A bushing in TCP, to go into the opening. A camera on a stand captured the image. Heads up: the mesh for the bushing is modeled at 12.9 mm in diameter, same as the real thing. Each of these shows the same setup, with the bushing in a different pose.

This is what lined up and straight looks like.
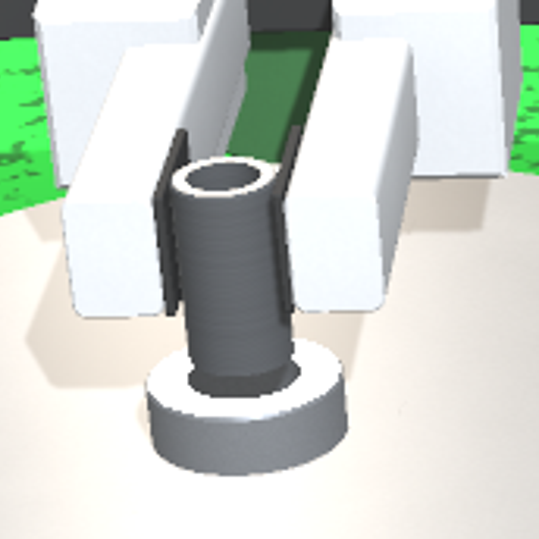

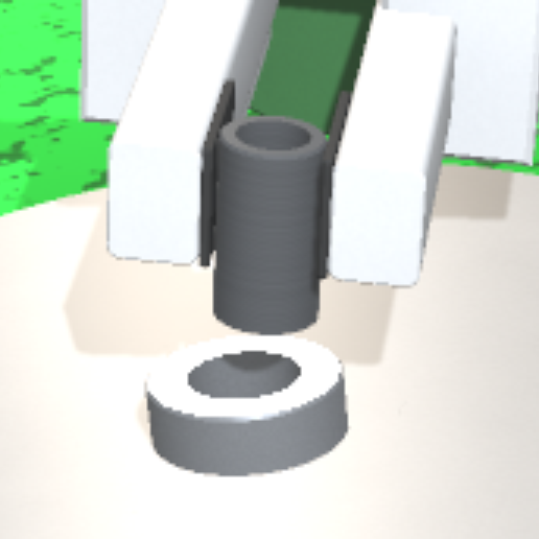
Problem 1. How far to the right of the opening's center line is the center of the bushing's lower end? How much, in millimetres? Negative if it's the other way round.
+3.4
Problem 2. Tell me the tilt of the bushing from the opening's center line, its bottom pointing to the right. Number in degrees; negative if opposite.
-8
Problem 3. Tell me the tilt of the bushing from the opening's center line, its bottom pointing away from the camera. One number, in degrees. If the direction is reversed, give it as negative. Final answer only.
+2

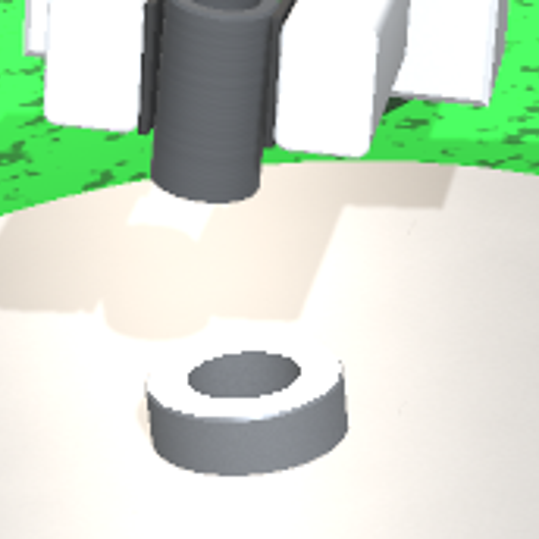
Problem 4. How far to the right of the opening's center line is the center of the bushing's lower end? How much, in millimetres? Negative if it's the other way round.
-2.2
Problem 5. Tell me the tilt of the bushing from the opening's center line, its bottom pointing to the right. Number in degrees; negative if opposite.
-11
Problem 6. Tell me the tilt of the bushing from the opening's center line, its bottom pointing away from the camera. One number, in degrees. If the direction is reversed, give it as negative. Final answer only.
+3

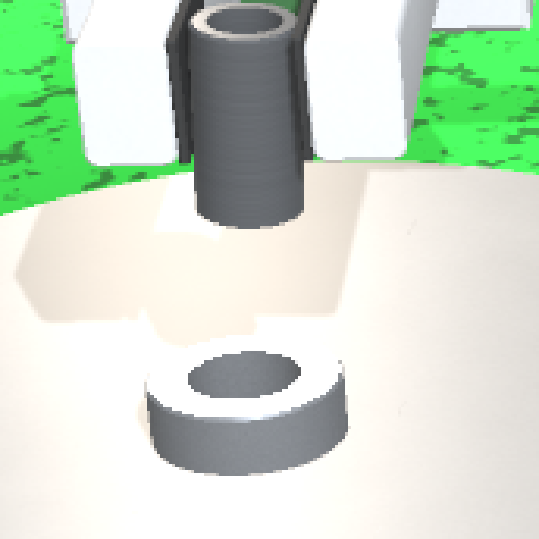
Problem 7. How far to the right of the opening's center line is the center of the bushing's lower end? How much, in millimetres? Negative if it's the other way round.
+2.8
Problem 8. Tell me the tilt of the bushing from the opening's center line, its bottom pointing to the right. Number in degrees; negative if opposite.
-4
